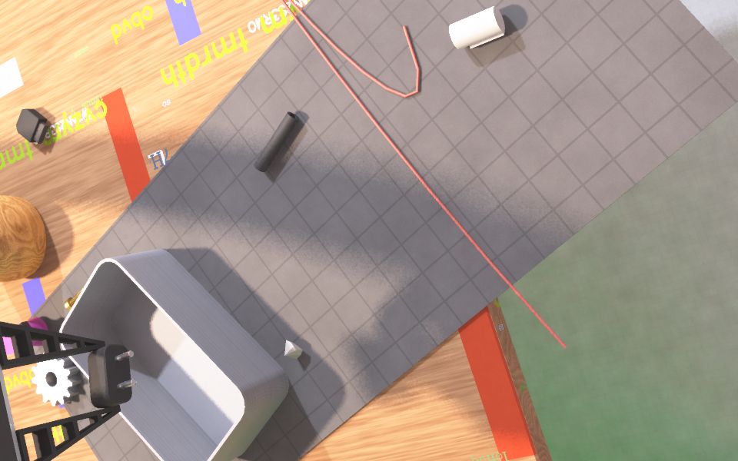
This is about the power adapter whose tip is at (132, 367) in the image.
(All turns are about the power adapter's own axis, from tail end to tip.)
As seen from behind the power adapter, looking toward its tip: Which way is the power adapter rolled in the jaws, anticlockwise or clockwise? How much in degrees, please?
10 degrees anticlockwise
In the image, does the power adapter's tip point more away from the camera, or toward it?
Toward
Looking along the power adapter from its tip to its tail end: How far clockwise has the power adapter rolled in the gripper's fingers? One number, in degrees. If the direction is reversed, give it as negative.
10
